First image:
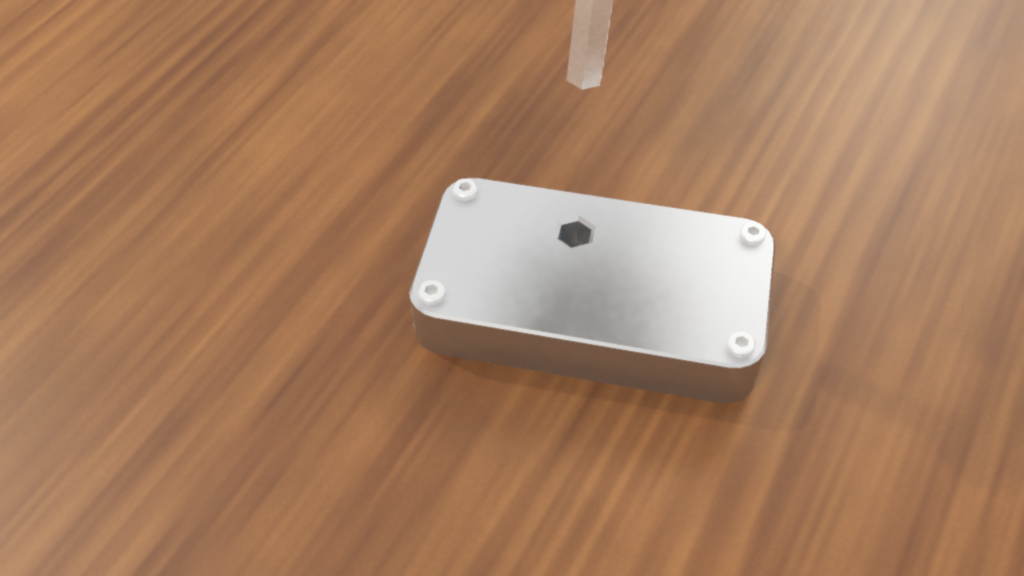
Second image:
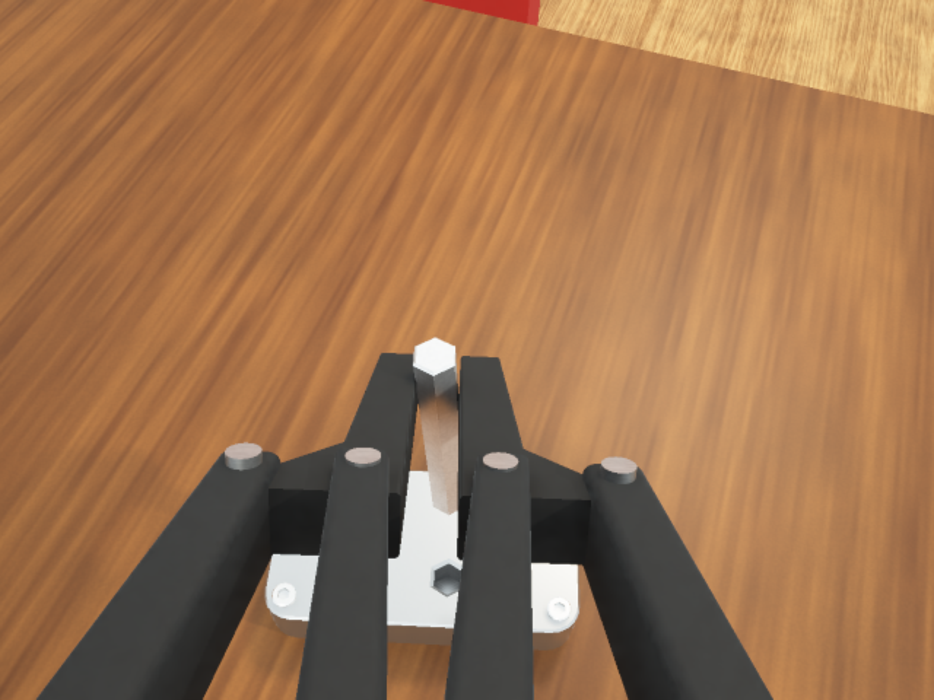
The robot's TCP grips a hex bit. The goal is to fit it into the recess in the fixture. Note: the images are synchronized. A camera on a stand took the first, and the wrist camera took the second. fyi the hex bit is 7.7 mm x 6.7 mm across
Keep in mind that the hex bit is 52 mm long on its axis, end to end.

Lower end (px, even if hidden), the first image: x=584, y=78
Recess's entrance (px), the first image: x=575, y=231
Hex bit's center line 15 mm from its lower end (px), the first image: x=592, y=18
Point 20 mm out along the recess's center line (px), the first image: x=578, y=171
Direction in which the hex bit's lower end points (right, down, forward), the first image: [-0.04, 0.60, 0.80]
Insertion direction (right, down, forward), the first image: [0.01, 0.62, 0.79]
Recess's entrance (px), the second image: x=448, y=577
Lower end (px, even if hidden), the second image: x=449, y=499
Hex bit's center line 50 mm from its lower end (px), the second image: x=434, y=361
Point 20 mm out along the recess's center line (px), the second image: x=448, y=545
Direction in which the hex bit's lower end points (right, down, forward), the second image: [0.03, 0.59, 0.81]
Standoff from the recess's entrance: 46 mm
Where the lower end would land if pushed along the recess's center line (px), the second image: x=448, y=580
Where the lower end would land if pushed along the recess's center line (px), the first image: x=575, y=229
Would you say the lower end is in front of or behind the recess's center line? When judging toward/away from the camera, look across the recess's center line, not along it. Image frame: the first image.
Behind
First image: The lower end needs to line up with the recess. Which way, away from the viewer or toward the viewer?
Toward
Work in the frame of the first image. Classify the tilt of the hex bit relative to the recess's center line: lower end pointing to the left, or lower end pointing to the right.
Left
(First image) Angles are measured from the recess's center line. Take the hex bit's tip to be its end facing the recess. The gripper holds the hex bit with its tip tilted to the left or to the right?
The tip is tilted to the left.
